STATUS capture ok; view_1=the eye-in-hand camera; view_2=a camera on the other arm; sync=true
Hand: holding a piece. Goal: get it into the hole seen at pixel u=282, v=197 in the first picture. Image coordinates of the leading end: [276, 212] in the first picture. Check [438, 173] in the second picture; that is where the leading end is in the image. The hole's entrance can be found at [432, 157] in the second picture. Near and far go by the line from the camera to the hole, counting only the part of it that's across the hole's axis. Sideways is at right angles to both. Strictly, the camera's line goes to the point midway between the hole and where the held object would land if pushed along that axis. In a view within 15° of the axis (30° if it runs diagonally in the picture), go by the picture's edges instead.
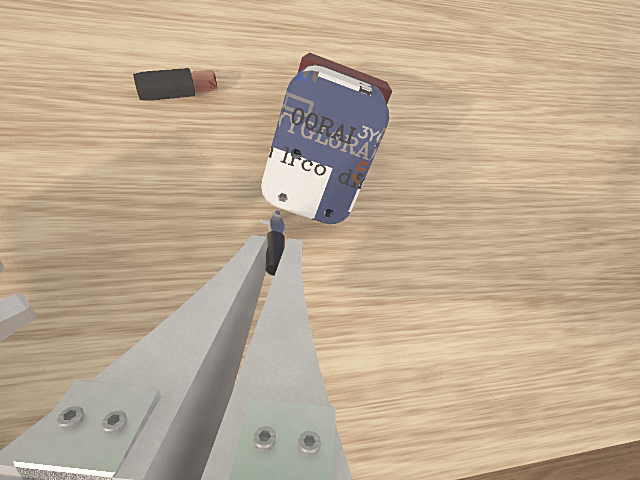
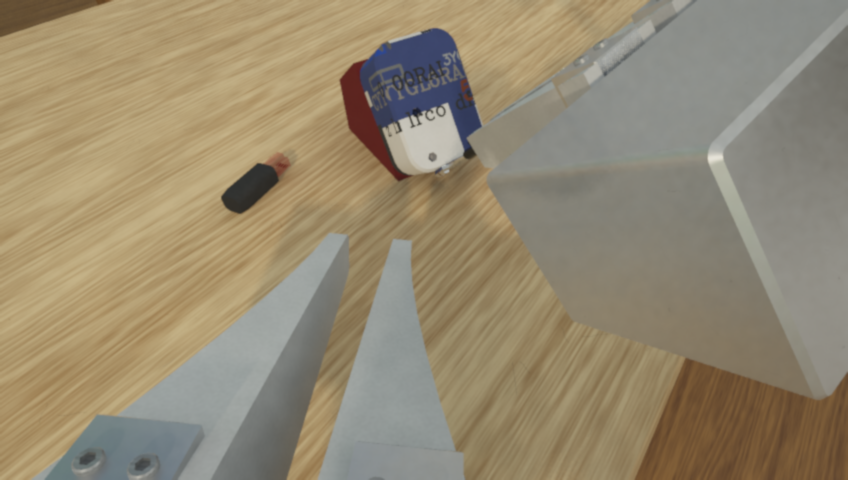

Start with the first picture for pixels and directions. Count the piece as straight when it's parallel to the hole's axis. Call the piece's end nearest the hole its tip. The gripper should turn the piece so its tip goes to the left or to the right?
So the tip goes to the right.
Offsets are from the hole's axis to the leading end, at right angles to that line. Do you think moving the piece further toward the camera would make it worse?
No
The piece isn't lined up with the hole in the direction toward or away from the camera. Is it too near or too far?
Too far
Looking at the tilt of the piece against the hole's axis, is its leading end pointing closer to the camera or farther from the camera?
farther
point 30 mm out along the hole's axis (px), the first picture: [272, 222]
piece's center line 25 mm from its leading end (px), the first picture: [276, 228]
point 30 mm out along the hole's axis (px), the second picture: [455, 151]
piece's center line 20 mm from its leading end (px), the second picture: [454, 163]
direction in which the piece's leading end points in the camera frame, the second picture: [-0.42, 0.15, 0.90]
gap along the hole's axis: 1 mm
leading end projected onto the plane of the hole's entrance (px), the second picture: [437, 173]
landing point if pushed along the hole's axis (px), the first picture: [276, 212]
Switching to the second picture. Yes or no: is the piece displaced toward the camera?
No
